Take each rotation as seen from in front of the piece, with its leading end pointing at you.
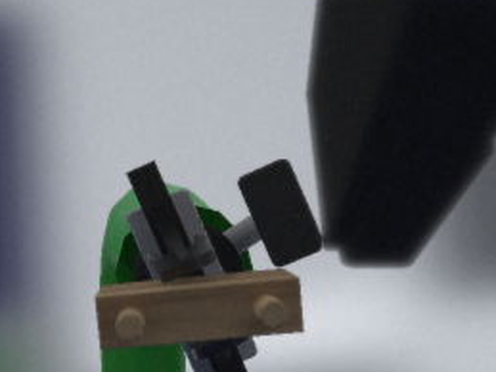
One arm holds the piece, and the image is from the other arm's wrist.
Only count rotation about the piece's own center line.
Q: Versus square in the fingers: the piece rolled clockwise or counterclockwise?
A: Clockwise
